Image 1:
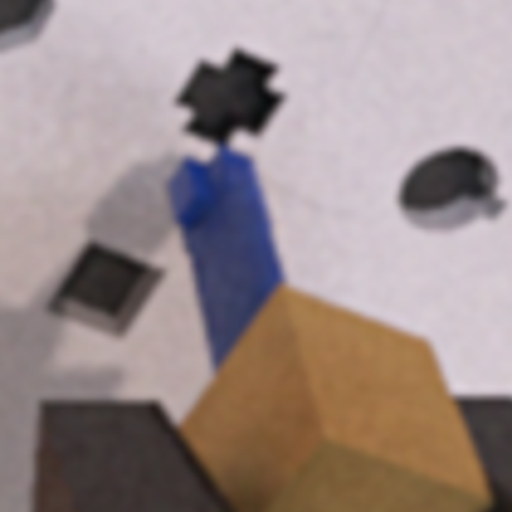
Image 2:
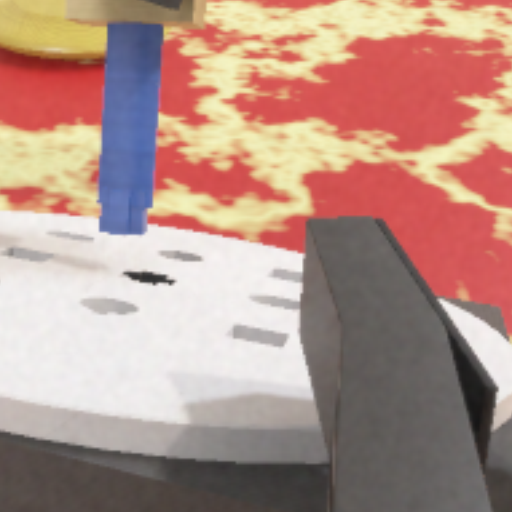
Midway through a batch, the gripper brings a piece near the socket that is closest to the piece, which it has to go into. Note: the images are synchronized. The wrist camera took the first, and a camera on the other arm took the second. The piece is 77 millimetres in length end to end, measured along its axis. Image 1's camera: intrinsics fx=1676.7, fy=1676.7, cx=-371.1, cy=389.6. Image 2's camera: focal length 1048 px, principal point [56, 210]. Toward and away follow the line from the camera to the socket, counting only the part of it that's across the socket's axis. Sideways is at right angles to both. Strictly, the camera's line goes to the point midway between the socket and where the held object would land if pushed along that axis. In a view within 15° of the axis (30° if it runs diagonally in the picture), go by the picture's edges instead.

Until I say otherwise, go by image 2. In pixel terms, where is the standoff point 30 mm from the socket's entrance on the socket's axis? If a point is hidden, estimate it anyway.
[170, 115]
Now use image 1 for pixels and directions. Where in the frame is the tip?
[213, 182]
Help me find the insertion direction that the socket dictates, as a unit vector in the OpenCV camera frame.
[0.07, -0.55, 0.83]
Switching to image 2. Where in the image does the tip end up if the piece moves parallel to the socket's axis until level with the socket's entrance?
[117, 271]
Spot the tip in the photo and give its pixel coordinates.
[122, 232]
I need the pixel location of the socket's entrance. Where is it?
[148, 277]
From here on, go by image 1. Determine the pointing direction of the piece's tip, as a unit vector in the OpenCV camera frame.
[0.15, -0.60, 0.79]
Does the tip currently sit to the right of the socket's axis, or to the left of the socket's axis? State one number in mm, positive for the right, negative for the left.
-5
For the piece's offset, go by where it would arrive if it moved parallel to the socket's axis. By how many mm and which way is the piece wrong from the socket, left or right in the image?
5 mm left
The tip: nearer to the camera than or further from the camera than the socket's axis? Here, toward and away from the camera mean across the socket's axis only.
Further
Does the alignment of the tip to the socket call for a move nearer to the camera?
Yes
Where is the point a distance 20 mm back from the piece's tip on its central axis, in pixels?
[241, 294]
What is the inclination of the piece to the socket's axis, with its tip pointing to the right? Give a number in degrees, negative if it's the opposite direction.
6
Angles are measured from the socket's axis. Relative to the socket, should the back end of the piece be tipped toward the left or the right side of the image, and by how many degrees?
Toward the right side, 6 degrees
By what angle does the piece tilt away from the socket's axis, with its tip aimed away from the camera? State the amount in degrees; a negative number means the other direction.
0
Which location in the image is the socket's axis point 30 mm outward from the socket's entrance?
[309, 244]
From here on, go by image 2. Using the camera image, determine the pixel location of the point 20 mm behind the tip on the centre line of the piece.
[129, 124]
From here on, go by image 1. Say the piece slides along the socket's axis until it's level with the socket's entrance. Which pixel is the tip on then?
[197, 149]
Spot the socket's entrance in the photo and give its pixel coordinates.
[230, 99]
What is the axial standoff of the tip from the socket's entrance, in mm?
7
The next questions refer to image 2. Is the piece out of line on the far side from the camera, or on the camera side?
On the far side from the camera, 1 mm.
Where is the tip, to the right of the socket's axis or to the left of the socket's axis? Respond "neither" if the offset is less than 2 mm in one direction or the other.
Left
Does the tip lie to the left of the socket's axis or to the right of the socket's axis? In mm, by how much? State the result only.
6 mm left
